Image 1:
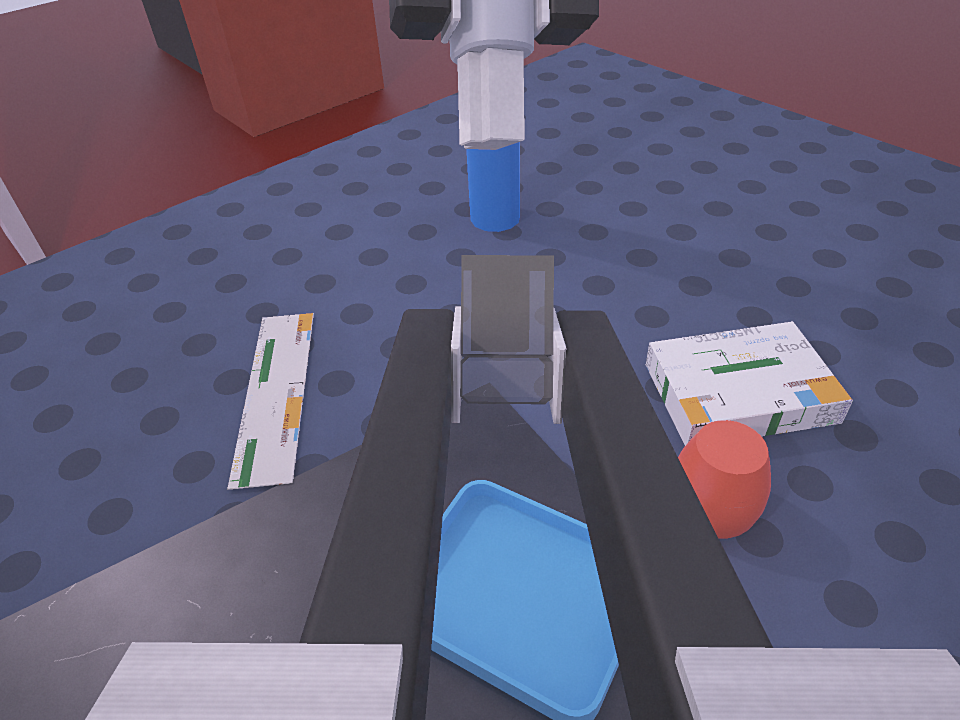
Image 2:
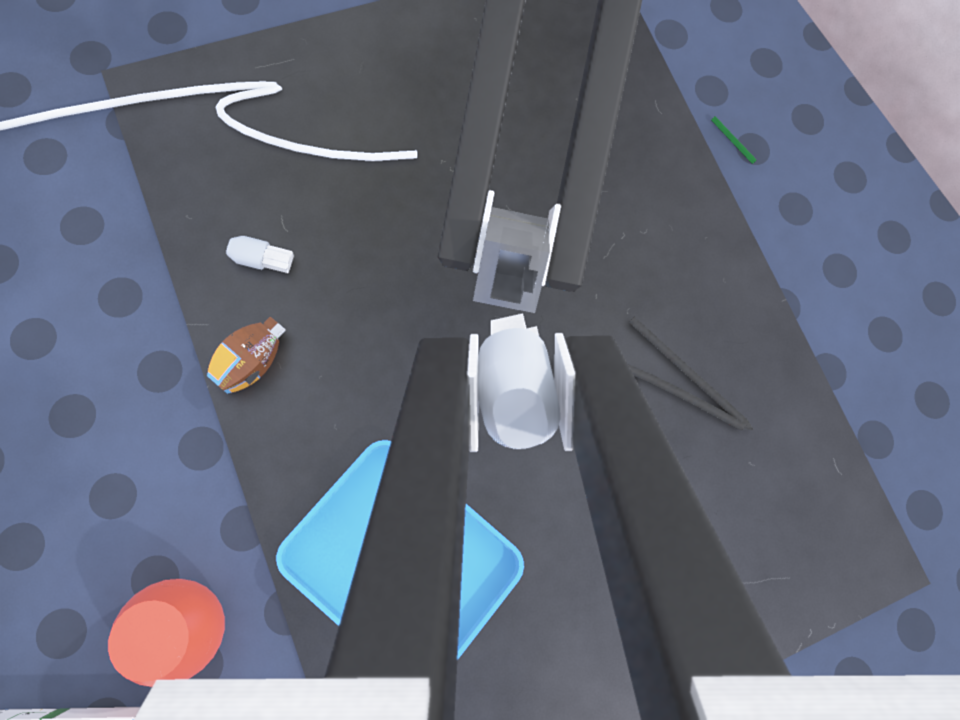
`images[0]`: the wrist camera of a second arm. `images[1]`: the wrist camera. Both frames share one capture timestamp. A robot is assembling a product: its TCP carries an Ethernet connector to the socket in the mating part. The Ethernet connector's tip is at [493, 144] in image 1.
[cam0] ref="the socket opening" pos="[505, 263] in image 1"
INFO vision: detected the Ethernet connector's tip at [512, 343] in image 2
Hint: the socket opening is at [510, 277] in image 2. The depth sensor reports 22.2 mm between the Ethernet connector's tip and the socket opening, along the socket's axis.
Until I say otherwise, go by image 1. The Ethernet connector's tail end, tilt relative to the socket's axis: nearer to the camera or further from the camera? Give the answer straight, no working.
nearer

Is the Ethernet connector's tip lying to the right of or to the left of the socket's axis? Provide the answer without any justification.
left

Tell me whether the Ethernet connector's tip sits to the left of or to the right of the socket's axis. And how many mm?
left, 2.4 mm
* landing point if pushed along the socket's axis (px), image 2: [516, 296]
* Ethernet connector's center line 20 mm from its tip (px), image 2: [516, 379]
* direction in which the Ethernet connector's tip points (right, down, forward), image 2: [0.01, -0.35, 0.94]
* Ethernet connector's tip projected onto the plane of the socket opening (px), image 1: [492, 267]
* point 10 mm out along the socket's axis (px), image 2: [508, 296]

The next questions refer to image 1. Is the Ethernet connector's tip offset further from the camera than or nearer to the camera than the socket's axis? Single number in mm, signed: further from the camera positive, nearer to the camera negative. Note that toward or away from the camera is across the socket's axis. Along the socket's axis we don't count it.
4.4

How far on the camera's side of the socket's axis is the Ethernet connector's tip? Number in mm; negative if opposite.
-4.4
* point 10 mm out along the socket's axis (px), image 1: [506, 205]

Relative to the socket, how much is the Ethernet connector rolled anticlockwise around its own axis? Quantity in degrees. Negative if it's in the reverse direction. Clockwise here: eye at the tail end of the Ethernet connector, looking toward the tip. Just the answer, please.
23.9

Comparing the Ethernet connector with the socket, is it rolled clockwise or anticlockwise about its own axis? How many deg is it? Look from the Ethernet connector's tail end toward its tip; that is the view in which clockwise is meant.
anticlockwise, 23.9°

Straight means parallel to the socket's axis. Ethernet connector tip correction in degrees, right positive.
-1.5

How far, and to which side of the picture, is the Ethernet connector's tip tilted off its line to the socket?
1.5° to the right
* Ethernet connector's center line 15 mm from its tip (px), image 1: [491, 57]
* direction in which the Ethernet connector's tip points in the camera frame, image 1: [0.02, 0.99, 0.15]

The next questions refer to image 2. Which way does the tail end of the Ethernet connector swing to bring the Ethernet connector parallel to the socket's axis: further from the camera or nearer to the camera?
further

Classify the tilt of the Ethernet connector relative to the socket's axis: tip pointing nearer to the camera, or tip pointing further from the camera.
further
